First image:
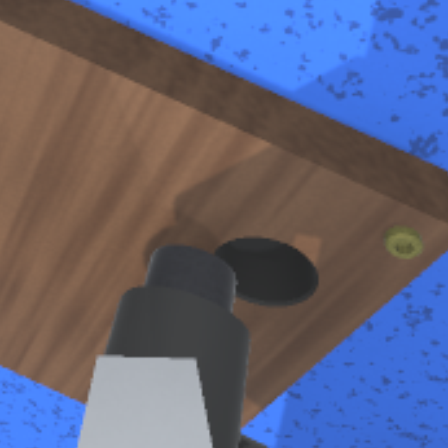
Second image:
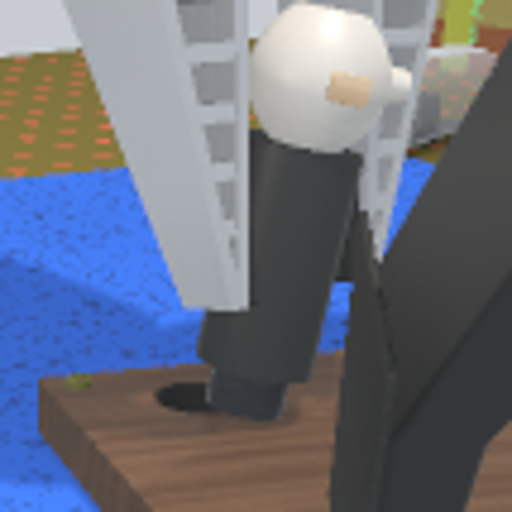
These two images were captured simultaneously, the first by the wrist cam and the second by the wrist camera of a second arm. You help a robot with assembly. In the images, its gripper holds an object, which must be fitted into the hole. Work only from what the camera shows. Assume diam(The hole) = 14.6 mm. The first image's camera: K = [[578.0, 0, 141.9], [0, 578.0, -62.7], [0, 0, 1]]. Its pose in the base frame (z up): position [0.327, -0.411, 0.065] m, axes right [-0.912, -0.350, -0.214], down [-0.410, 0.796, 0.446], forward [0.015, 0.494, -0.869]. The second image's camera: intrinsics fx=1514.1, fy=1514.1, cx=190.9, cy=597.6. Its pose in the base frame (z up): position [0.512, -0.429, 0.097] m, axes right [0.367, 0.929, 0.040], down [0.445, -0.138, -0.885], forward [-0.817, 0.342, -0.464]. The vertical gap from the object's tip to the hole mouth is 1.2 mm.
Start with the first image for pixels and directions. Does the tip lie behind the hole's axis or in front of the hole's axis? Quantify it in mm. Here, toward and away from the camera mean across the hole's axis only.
0.0 mm
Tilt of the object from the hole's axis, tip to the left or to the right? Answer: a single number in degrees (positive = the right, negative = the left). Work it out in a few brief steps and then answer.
Tip at (193, 267)
10 mm back along its center line: (178, 343)
If it were straight, that would be at (183, 338)
The difference has a component of 4.9 px to the left
At about 7.62 px/mm, that's 4.9 / 7.62 = 0.6 mm
Its tail end leans asin(0.6 / 10) = 3° that way, so its tip points to the right
Final answer: 3
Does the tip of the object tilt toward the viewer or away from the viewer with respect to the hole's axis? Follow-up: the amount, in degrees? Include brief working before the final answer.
If it were straight, the object would be seen about 57° from end-on
It's seen about 66° from end-on
Its tail end leans 66 - 57 = 9° away from the viewer, so its tip points toward the viewer
Final answer: toward, 9 deg
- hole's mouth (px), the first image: (263, 273)
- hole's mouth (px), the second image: (200, 397)
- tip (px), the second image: (243, 407)
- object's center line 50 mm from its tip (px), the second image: (316, 90)
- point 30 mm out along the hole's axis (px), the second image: (208, 217)
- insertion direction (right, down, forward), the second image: [-0.04, 0.88, 0.46]
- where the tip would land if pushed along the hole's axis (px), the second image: (243, 414)
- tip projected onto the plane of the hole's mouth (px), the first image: (194, 259)
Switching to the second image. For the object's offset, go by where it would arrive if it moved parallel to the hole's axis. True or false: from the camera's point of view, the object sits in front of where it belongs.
True
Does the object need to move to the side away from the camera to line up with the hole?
Yes
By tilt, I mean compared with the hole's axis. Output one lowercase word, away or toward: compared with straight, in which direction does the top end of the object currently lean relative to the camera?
away
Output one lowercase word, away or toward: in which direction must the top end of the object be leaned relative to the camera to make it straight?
toward
